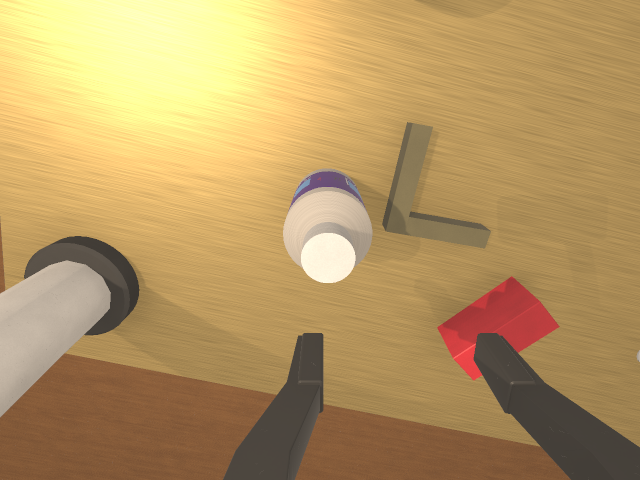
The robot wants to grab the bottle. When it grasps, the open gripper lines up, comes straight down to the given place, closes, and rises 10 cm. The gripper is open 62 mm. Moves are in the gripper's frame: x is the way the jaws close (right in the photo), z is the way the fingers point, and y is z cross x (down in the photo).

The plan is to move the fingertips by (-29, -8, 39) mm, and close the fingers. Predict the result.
The fingers miss it, and close on air.
